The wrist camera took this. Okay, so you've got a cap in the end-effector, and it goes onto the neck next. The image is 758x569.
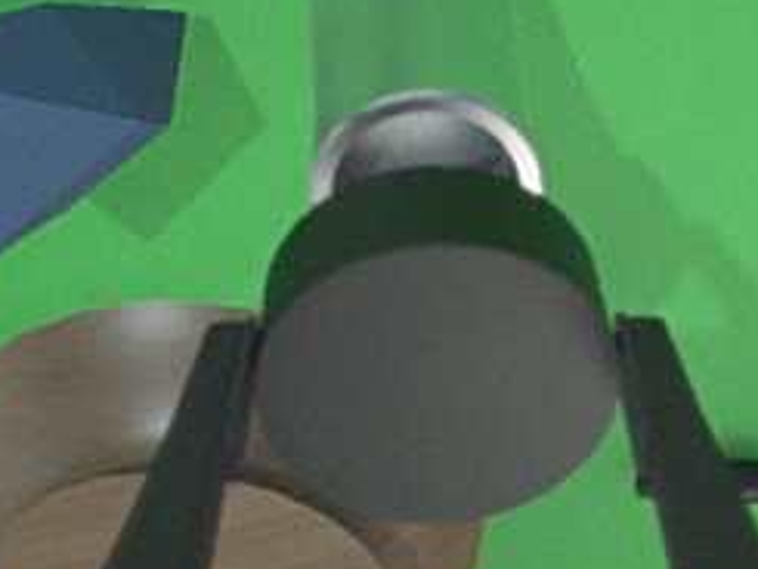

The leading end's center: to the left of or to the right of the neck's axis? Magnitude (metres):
left, 0.0004 m

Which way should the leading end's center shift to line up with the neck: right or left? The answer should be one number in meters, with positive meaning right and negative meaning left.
0.0004

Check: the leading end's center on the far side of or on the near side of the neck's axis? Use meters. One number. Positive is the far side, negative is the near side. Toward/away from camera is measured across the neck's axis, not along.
-0.0005

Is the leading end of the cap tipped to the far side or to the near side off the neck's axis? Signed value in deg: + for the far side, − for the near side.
0.0

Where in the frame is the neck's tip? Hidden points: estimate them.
(426, 197)

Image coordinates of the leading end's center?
(431, 306)

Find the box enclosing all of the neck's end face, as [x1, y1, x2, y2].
[313, 97, 539, 288]

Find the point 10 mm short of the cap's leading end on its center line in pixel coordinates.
(437, 384)

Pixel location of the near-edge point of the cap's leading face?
(419, 163)

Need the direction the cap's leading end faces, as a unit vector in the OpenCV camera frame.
[-0.05, -0.38, 0.93]

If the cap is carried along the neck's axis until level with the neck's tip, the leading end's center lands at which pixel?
(422, 192)
